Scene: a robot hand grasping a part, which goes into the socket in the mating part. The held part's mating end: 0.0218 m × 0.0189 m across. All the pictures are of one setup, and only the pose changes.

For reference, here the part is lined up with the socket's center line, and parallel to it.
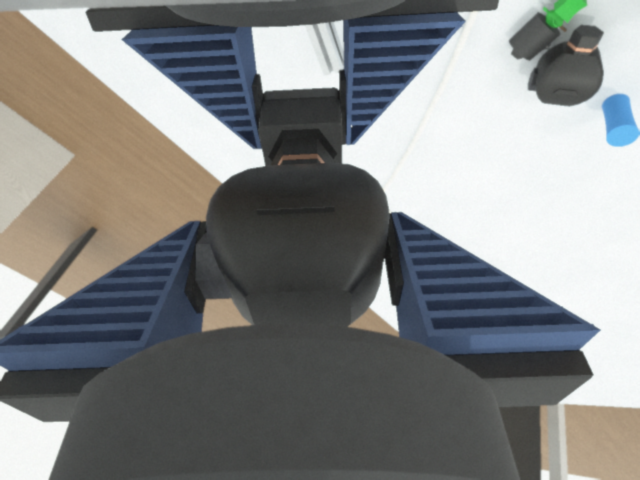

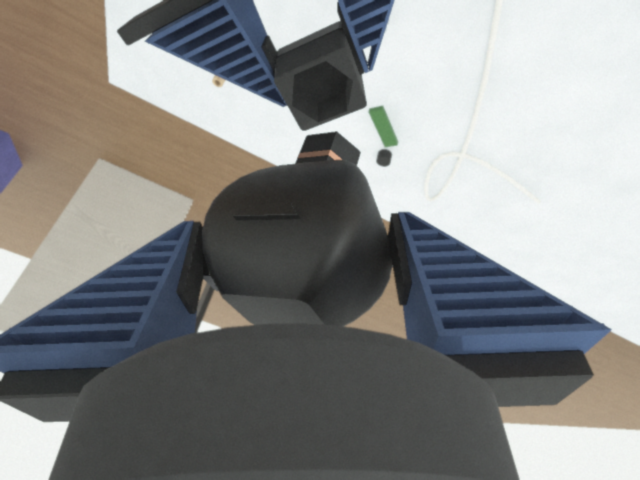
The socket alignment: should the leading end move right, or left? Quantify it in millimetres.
left, 2 mm
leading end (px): (331,153)
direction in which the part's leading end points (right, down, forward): [0.25, -0.81, 0.53]
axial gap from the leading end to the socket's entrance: 27 mm

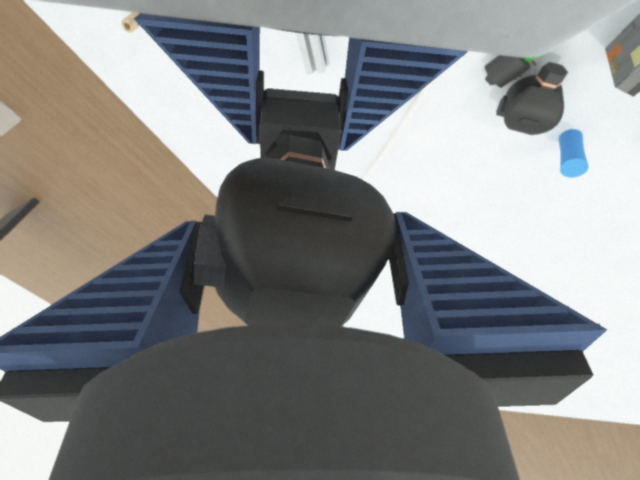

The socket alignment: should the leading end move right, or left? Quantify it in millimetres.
0 mm
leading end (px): (299,159)
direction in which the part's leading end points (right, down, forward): [-0.03, -0.78, 0.63]
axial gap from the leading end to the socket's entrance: 5 mm

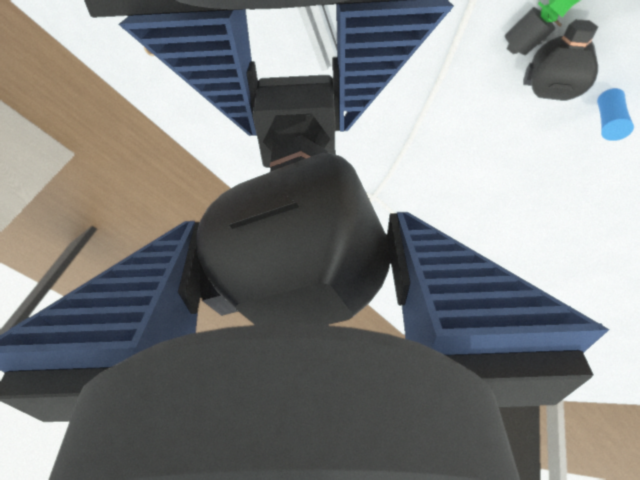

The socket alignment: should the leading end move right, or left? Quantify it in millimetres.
left, 1 mm
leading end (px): (298,159)
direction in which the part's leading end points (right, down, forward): [-0.02, -0.77, 0.64]
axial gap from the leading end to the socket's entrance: 9 mm

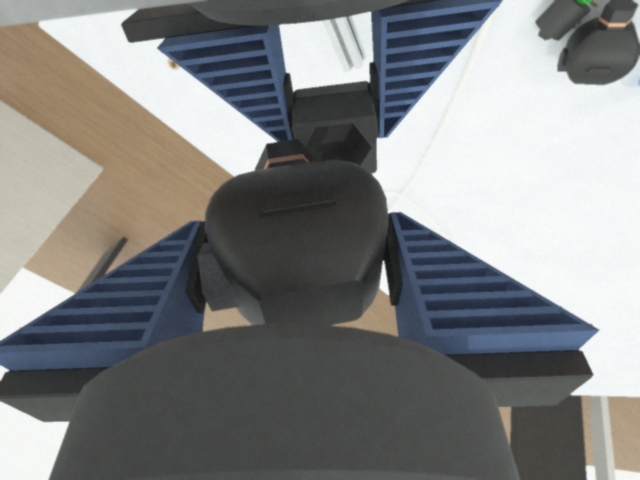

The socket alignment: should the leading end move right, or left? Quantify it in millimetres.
right, 18 mm
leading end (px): (285,162)
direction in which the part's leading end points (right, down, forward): [-0.18, -0.74, 0.65]
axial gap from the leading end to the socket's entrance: 3 mm

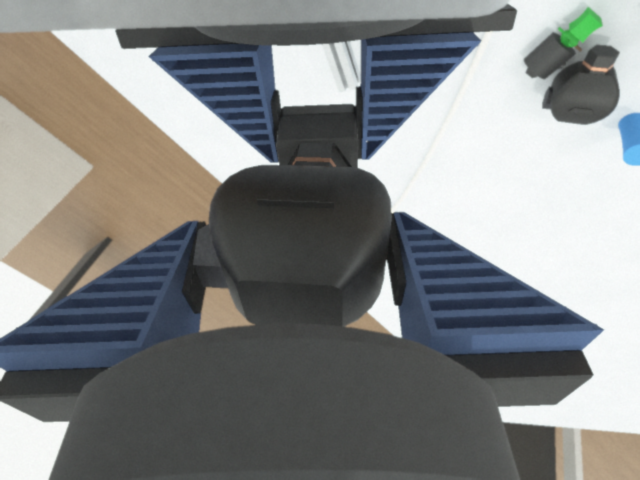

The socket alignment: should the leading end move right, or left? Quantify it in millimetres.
0 mm
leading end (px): (318,165)
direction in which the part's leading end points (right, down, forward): [0.11, -0.72, 0.69]
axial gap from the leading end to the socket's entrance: 1 mm

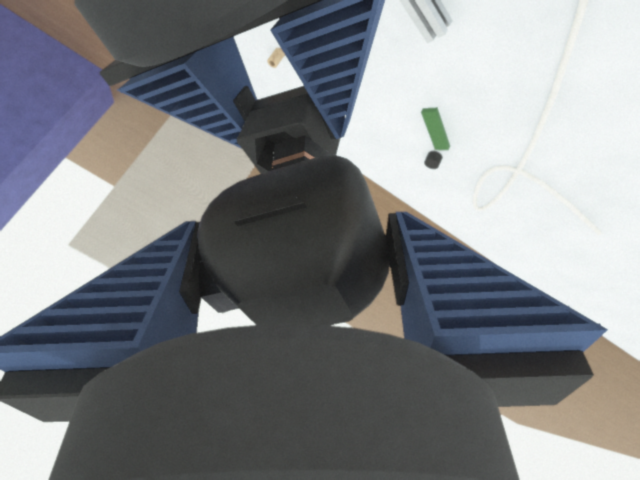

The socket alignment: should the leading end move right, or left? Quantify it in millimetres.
left, 6 mm
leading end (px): (300,159)
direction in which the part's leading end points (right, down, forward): [-0.02, -0.77, 0.64]
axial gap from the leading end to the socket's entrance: 3 mm

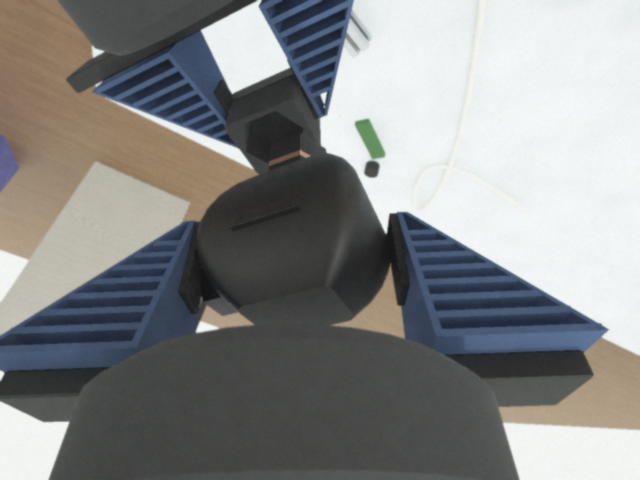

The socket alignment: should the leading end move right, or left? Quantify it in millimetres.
left, 9 mm
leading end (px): (297,157)
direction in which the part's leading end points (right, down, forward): [-0.03, -0.79, 0.61]
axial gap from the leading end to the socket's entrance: 11 mm
